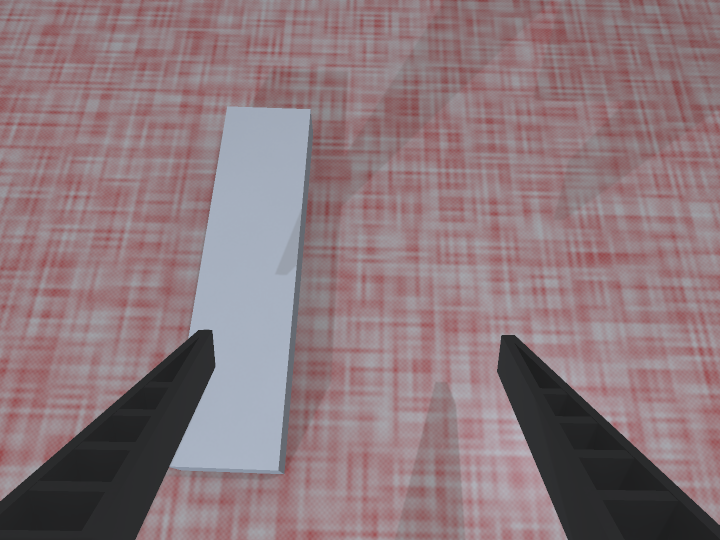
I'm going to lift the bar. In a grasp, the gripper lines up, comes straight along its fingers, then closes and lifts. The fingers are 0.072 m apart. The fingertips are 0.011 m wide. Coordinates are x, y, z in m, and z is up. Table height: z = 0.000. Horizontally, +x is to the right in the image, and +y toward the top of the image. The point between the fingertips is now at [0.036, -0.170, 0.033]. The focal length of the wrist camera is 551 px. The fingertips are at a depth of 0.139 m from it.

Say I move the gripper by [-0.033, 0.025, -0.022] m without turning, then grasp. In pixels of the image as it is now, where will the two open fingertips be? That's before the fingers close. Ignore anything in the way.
[131, 290] and [366, 294]

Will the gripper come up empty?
No

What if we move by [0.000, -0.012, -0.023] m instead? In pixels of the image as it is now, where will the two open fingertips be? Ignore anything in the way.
[227, 414] and [484, 418]
